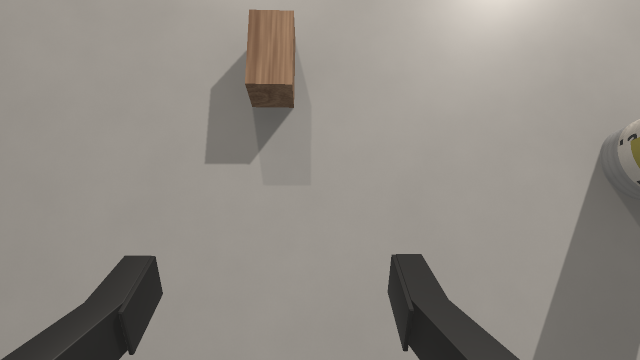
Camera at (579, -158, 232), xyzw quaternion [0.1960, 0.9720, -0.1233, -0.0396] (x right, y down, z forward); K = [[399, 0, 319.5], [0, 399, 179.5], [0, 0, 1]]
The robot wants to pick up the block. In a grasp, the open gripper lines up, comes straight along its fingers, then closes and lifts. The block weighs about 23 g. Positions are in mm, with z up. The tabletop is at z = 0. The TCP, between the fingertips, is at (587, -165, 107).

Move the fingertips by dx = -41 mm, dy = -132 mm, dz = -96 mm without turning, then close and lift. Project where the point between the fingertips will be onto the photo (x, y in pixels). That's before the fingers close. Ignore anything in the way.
(272, 52)

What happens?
It's held firmly, and lifts cleanly.
